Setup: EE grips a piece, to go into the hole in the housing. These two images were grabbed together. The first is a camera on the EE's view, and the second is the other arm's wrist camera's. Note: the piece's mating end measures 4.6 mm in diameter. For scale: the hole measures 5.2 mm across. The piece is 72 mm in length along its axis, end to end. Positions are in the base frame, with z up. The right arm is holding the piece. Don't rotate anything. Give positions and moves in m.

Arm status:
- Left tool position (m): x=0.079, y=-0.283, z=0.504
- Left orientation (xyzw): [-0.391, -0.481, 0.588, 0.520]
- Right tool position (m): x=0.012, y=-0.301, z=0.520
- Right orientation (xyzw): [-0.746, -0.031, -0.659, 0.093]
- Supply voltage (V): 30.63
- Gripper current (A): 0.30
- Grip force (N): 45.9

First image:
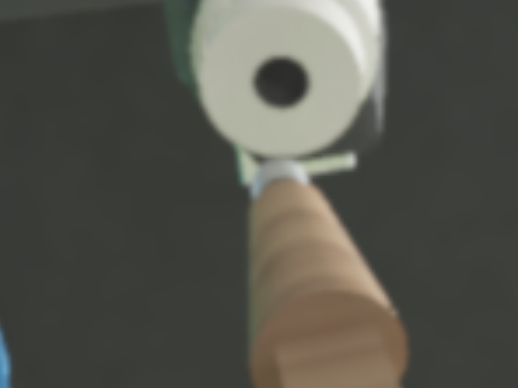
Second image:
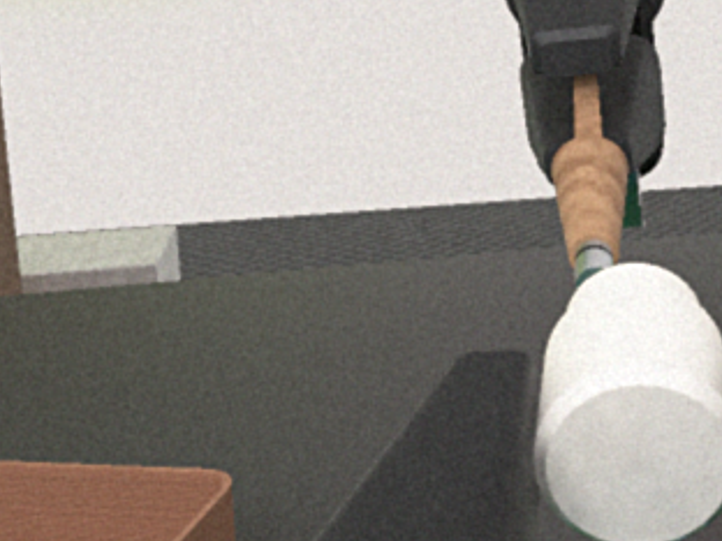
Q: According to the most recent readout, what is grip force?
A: 45.9 N
